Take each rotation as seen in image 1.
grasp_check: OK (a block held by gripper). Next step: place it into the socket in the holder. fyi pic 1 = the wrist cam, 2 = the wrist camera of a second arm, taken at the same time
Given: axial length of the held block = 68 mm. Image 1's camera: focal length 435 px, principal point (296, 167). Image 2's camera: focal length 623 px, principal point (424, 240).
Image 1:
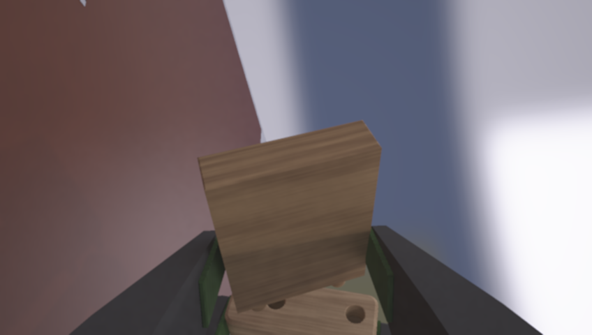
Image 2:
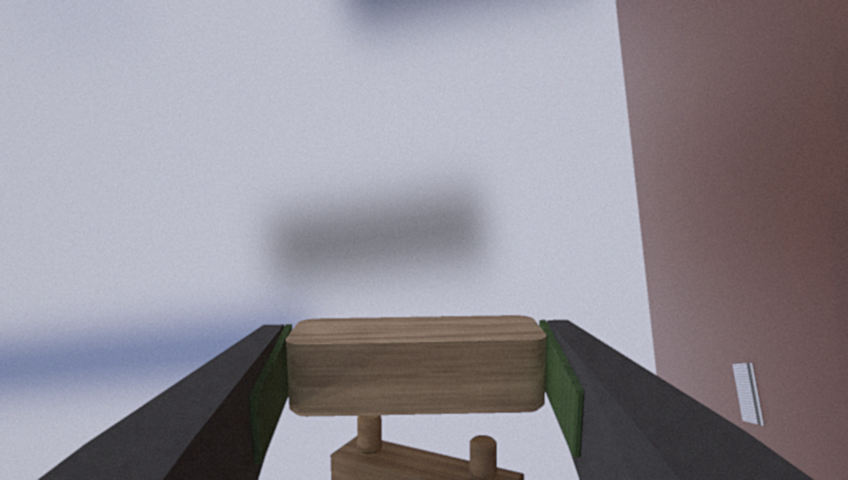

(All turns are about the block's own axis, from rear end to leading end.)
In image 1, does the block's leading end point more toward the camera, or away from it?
away

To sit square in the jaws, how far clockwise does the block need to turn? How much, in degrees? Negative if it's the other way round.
16

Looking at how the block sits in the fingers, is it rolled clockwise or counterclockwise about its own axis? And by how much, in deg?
16° counterclockwise

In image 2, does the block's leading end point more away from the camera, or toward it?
toward
